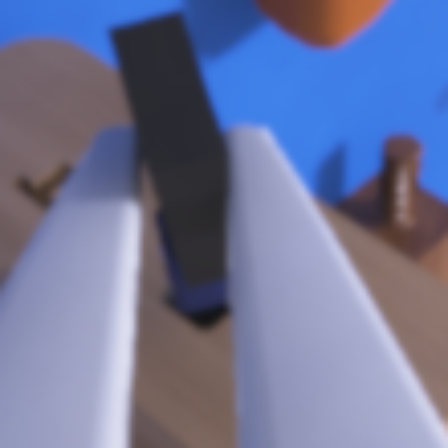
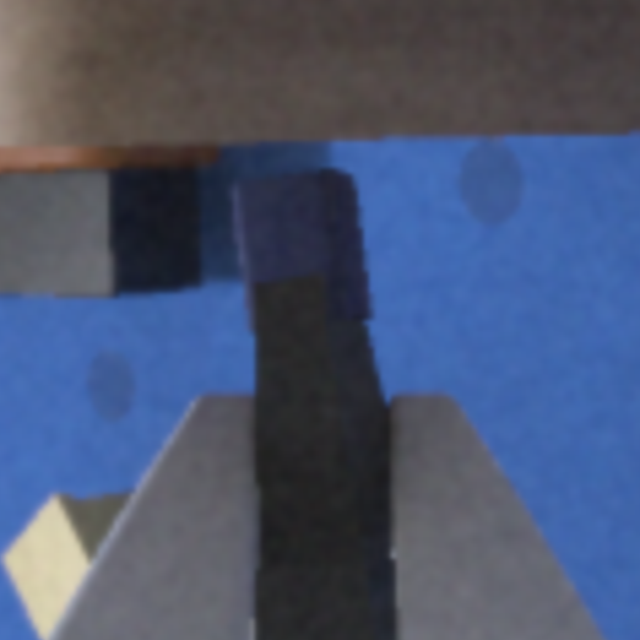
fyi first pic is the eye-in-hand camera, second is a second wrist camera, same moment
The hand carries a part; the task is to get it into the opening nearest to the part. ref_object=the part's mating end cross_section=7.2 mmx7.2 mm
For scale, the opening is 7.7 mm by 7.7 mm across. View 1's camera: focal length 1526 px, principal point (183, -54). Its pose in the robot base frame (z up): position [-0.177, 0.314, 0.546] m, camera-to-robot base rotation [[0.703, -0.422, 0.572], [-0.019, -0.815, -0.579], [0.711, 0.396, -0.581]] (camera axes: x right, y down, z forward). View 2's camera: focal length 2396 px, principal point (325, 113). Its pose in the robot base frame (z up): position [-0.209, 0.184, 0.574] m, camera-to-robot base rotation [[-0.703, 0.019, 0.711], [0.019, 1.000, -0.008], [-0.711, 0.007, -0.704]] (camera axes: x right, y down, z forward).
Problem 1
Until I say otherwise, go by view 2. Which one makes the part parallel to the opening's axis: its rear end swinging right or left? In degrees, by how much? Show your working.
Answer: Tip at (293, 178)
20 mm back along its center line: (331, 482)
If it were straight, that would be at (299, 481)
The difference has a component of 32.1 px right
At about 15.27 px/mm, that's 32.1 / 15.27 = 2.1 mm
Its rear end leans asin(2.1 / 20) = 6° that way, so its tip points left
Answer: left, 6°
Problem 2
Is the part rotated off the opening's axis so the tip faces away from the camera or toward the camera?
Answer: away
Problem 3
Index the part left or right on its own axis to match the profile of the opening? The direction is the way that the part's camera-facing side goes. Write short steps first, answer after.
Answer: Across its tip, its midline runs from (241, 186) to (346, 170)
Matched to the opening, that would run from (256, 186) to (331, 169)
So it's rolled about 32° right
Answer: left
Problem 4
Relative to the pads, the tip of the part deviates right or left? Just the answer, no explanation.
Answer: left
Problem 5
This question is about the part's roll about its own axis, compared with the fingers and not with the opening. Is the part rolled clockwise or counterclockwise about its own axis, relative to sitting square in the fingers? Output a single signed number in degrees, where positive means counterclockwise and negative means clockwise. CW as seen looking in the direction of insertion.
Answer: 13
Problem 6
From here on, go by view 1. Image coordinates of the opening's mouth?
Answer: (204, 296)
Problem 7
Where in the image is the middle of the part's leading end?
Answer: (202, 281)
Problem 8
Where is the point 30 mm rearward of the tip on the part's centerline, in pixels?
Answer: (166, 95)
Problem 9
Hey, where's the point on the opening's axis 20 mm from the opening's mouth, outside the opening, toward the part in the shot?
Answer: (202, 163)
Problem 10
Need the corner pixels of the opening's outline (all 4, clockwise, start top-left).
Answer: (155, 297), (203, 260), (253, 295), (205, 335)
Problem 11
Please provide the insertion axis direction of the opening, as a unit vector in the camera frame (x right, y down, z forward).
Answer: [0.02, 0.82, 0.58]
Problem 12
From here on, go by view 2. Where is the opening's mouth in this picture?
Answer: (290, 140)
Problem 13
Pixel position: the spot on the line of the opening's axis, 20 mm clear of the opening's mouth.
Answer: (295, 443)
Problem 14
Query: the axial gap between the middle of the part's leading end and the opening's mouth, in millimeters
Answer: 2.5 mm
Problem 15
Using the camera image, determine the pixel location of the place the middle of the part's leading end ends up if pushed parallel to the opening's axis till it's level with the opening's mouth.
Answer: (292, 140)
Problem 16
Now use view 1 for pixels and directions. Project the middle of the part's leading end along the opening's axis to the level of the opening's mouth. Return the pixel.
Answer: (202, 297)
